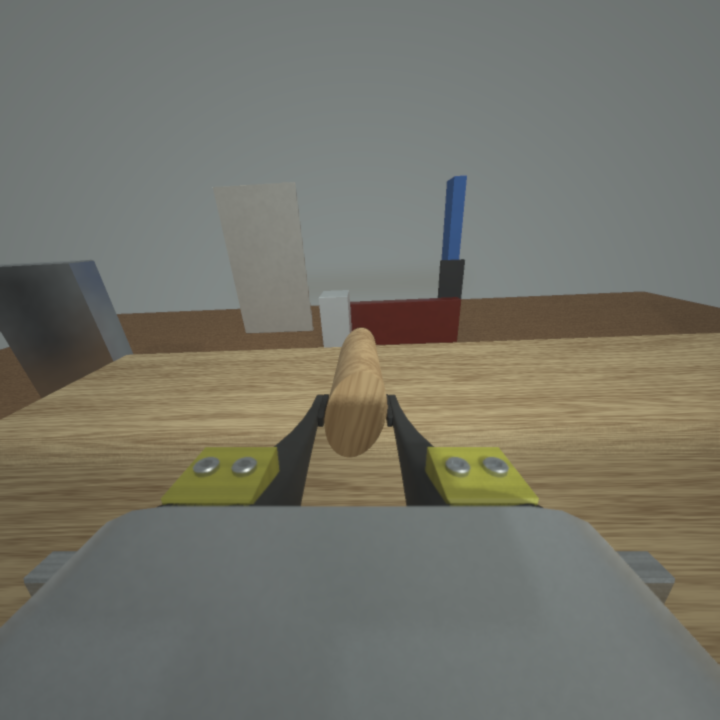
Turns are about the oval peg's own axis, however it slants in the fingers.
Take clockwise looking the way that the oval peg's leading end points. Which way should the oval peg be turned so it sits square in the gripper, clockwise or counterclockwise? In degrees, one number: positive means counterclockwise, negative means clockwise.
13

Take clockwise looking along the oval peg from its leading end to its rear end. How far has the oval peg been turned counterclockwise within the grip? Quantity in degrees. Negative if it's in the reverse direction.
13

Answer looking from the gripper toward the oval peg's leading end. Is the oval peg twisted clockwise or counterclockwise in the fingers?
Clockwise

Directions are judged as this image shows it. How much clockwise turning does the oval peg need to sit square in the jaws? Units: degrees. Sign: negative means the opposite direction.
-13
